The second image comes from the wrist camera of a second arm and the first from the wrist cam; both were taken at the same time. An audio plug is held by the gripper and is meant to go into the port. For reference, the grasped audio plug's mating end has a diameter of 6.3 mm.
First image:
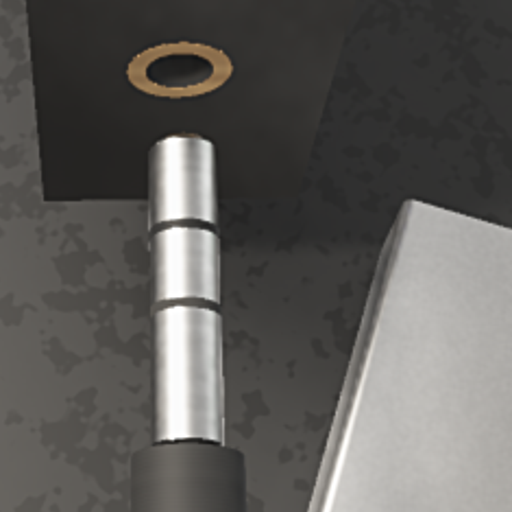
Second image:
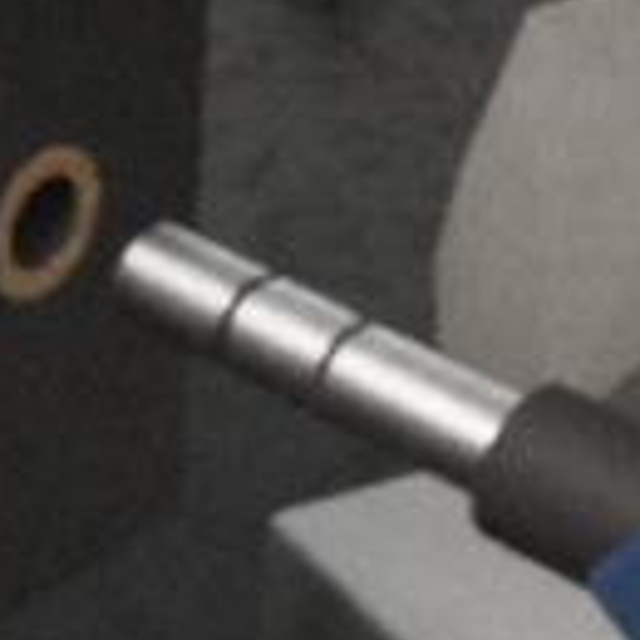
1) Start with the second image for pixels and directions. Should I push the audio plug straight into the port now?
Yes. It's lined up and straight, so push it straight in.
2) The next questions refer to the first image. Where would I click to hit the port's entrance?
[179, 70]
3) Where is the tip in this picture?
[182, 143]
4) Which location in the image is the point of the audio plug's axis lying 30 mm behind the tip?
[187, 457]
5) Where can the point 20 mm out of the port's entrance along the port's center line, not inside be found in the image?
[188, 261]
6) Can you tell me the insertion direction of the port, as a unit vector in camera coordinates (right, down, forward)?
[-0.01, -0.91, 0.42]
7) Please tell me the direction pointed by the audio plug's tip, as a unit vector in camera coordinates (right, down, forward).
[0.02, -0.92, 0.40]
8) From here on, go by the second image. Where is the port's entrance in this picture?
[43, 223]
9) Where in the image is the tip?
[139, 267]
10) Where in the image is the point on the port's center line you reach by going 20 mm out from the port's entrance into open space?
[291, 336]
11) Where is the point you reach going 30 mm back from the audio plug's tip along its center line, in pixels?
[525, 461]
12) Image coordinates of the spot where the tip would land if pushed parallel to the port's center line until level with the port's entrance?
[43, 223]
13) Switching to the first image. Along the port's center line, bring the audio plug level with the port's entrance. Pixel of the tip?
[179, 70]
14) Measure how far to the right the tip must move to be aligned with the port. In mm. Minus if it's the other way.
0.0
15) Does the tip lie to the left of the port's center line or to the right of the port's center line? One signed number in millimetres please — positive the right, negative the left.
0.0
